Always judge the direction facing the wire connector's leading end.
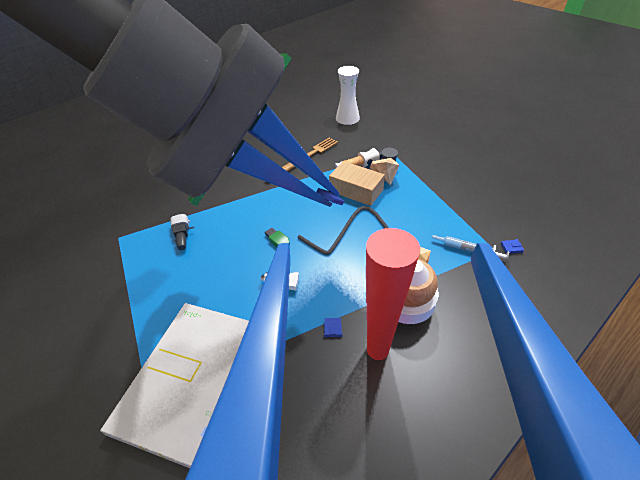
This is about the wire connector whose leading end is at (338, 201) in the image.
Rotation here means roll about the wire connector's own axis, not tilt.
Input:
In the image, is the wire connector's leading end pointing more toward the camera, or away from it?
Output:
toward
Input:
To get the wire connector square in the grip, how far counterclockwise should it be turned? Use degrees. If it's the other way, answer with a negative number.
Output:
-12.4
